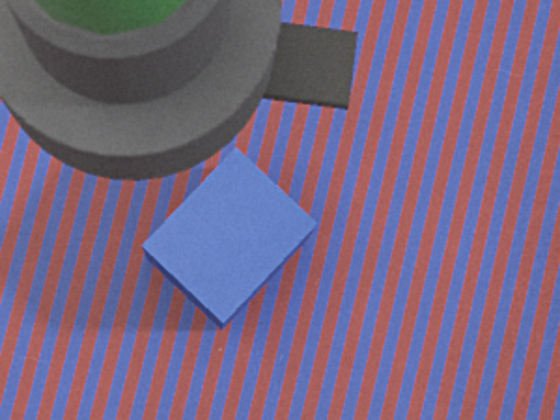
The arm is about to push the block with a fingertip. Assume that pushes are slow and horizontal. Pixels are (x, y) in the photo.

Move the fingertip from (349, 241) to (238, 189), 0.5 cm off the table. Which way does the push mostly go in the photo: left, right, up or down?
left

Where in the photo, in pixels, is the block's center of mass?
(228, 242)

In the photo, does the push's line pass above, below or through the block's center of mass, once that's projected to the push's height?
Above it

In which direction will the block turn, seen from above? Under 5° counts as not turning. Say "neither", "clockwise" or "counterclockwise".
counterclockwise
